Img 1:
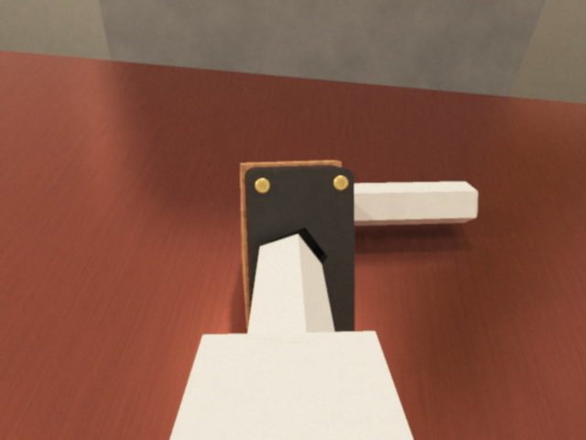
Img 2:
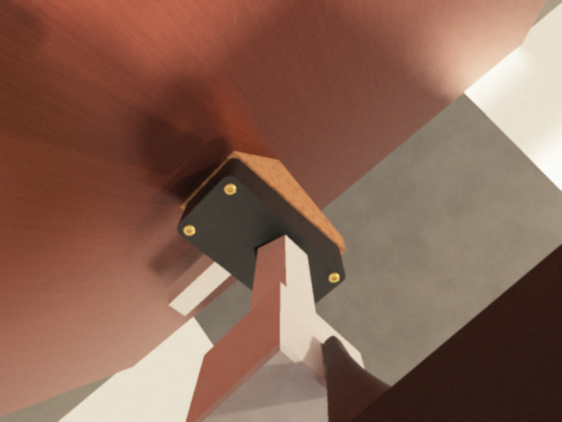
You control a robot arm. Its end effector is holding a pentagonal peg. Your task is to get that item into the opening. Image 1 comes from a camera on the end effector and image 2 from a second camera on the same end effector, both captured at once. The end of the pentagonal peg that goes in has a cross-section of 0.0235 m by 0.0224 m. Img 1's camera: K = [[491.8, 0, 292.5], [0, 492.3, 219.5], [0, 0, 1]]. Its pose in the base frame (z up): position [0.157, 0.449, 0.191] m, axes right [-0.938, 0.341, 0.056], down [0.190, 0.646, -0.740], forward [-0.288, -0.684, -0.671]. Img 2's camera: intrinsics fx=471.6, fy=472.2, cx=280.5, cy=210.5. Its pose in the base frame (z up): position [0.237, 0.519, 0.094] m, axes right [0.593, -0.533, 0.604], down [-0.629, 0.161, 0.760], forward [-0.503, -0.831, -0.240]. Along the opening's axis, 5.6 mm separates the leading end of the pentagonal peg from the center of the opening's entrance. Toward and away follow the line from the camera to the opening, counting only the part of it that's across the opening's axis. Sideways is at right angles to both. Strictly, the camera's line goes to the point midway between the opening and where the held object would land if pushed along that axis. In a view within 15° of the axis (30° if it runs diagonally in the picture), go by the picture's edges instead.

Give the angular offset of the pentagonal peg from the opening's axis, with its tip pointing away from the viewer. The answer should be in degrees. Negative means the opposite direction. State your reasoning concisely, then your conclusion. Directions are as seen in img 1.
Tip at (287, 263)
50 mm back along its center line: (289, 331)
If it were straight, that would be at (311, 309)
The difference has a component of 8.9 px away from the viewer
At about 3.46 px/mm, that's 8.9 / 3.46 = 2.6 mm
Its rear end leans asin(2.6 / 50) = 3° that way, so its tip points toward the viewer
Answer: -3
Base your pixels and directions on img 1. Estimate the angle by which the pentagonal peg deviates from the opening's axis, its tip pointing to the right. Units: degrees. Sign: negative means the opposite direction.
10
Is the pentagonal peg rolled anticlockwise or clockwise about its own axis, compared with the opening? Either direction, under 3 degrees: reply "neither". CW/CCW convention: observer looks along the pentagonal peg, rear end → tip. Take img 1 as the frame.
neither
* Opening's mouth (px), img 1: (295, 258)
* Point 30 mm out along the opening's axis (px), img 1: (308, 280)
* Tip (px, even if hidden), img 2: (281, 258)
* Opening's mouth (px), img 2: (276, 257)
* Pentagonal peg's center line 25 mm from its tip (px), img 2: (281, 279)
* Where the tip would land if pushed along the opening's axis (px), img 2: (281, 252)
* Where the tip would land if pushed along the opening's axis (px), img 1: (286, 260)
